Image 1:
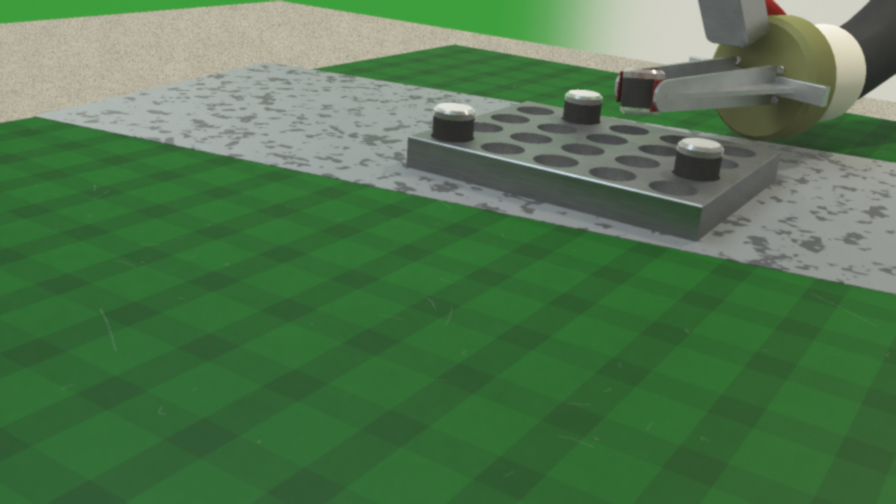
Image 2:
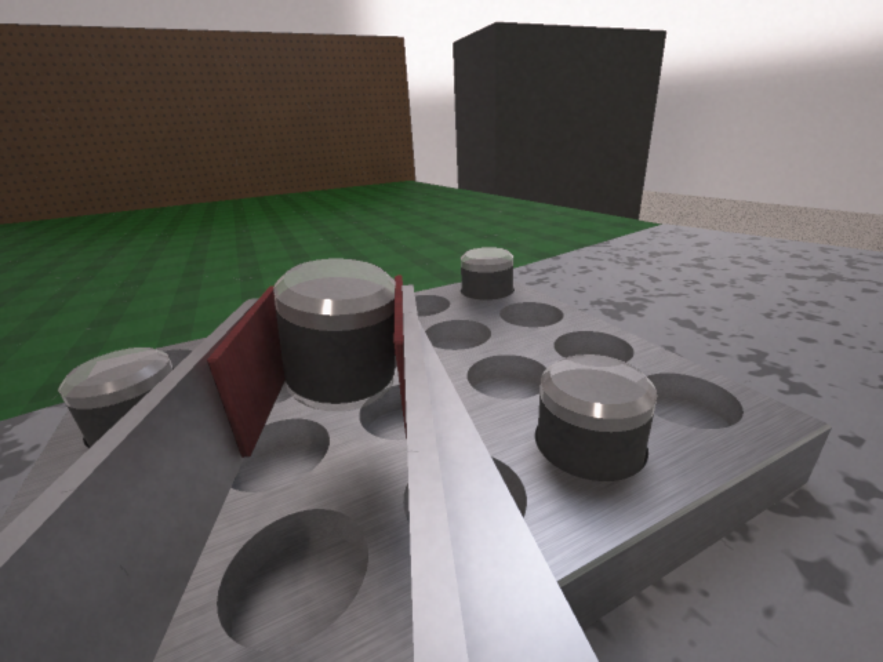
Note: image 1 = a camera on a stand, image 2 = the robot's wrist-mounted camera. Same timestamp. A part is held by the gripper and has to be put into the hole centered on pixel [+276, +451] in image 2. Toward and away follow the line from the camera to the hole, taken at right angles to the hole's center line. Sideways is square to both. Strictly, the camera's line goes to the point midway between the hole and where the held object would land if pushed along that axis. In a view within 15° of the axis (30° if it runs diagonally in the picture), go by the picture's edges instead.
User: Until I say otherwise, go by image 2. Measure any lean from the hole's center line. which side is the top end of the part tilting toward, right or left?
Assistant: right
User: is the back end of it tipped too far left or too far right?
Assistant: right
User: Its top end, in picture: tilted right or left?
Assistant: right
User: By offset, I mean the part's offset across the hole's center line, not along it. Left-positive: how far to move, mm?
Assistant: 18.0 mm
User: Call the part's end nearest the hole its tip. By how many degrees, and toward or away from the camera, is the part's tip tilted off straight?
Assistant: 8 degrees, away from the camera.
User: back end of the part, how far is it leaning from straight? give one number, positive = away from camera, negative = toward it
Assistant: -8°
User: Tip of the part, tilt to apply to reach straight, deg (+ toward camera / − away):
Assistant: 8°
